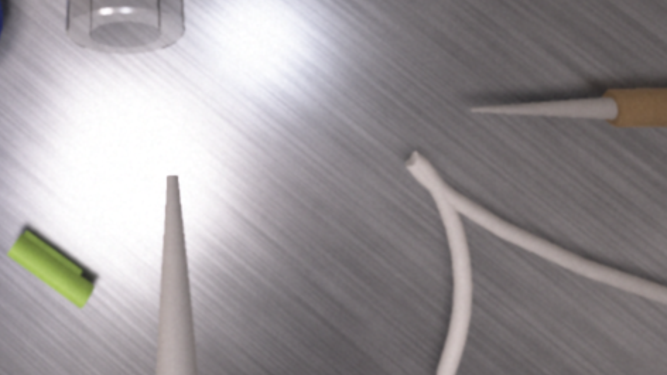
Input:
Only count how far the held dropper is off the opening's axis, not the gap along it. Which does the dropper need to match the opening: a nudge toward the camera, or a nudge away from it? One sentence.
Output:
It needs a nudge toward the camera.
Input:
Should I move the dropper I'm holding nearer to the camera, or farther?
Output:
I should move it nearer.
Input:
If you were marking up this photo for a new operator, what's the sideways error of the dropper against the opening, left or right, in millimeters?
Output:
Right, 5.1 mm
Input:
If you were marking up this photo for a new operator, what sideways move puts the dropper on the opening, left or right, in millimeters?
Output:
Left, 5.1 mm
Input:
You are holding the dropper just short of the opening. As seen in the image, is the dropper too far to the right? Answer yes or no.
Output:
Yes
